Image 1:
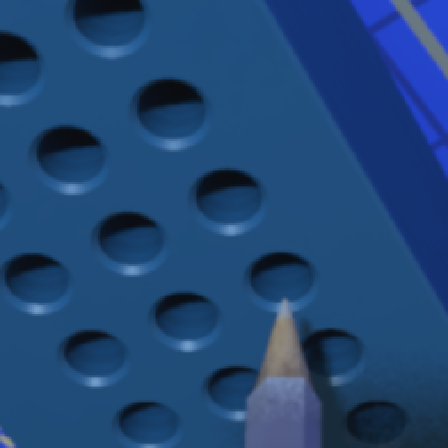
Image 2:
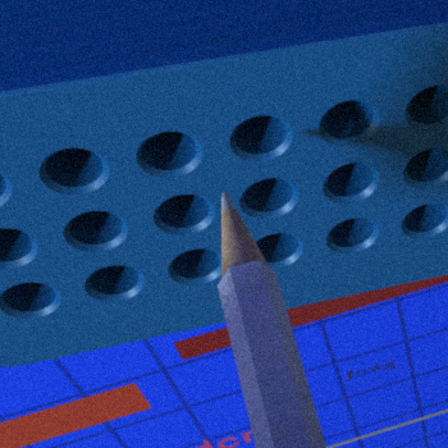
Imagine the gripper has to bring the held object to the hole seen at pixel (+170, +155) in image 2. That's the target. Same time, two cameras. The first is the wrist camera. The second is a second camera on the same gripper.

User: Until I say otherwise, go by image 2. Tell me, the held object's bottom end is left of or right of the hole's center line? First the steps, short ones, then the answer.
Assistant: Leading end at (224, 193), hole at (170, 155)
Gap along the axis ≈ 14.8 mm
Pushed straight in, it lands at (210, 126)
Its miss has a component of 45.2 px right
Scale that way ≈ 6.48 px/mm
Offset = 45.2 / 6.48 = 7.0 mm
Answer: right

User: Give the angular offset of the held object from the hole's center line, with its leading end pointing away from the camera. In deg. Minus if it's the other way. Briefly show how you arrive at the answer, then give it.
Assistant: Leading end at (224, 193)
30 mm back along its center line: (269, 364)
If it were straight, that would be at (259, 364)
The difference has a component of 2.3 px away from the camera
At about 4.25 px/mm, that's 2.3 / 4.25 = 0.5 mm
Its back end leans asin(0.5 / 30) = 1° that way, so its leading end points toward the camera
Answer: -1

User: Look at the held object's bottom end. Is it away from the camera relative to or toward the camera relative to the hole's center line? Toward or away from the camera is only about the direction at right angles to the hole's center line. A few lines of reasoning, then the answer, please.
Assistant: Image 2: leading end at (224, 193), hole at (170, 155)
Image 1: leading end at (285, 301), hole at (228, 201)
Let g be the gap along the axis, d the offset away from image 2's camera, and s the offset to the right in image 2
s ≈ 7.0 mm
In image 2 it looks 6.7 mm out along the axis: 0.7 g + 0.72 d - 0.02 s = 6.7
In image 1 it looks 7.8 mm across the axis (right is positive): -0.85 d + 0.52 s = 7.8
Solving: g = 14.8 mm, d = -4.9 mm
Answer: toward
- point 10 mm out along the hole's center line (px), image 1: (224, 249)
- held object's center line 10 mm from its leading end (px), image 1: (284, 361)
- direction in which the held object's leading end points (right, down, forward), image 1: [0.01, -0.57, 0.82]
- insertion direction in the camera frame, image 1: [0.01, -0.53, 0.85]
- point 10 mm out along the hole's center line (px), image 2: (177, 200)
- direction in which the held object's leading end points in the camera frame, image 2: [-0.31, -0.73, 0.61]
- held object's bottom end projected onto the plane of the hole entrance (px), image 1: (286, 228)
